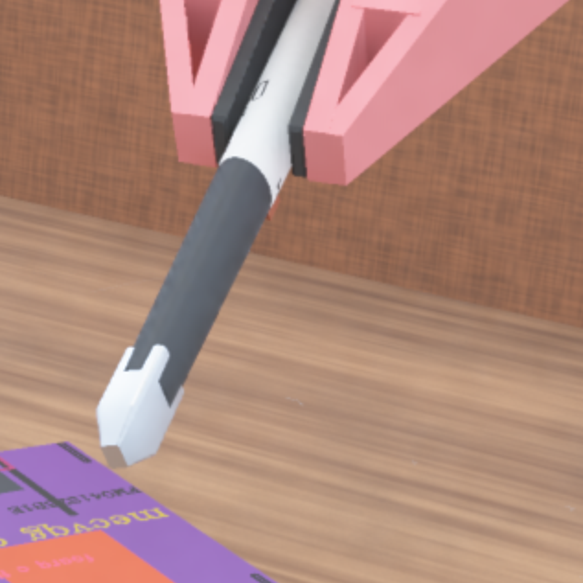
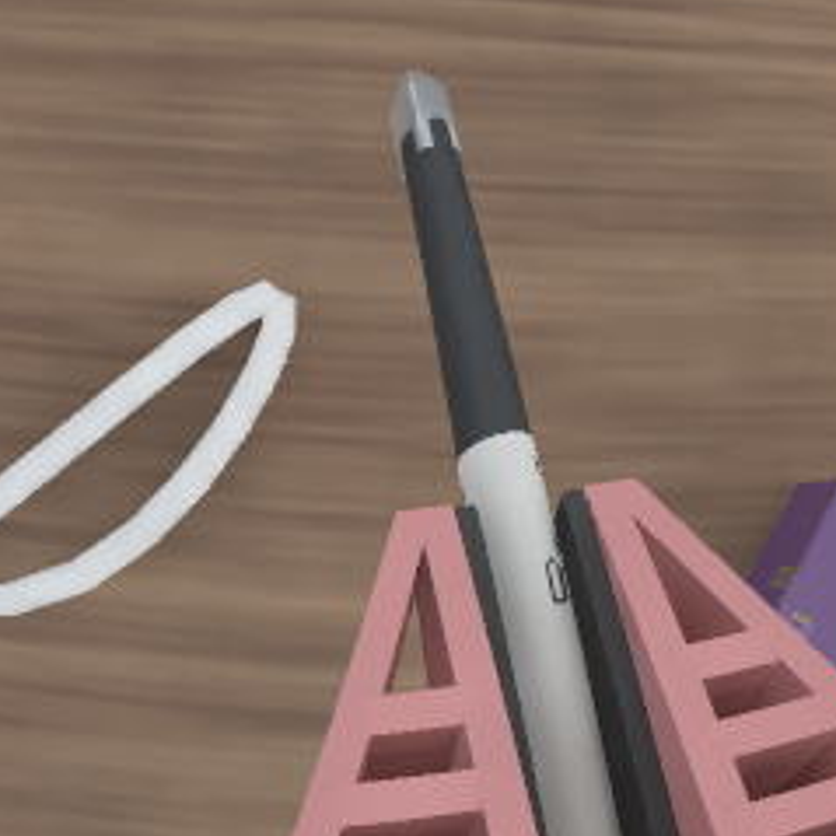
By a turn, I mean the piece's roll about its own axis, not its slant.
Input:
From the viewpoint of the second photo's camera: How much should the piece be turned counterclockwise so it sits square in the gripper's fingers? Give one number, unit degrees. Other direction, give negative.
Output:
17
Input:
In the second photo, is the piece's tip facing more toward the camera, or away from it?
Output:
away
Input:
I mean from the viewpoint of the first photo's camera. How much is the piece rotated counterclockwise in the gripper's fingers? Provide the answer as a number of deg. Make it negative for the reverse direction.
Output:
17
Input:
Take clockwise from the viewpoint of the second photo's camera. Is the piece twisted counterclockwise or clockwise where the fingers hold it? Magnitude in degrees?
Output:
17° clockwise
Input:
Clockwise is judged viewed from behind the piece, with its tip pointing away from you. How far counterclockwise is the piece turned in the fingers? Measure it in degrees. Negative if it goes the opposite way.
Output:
-17
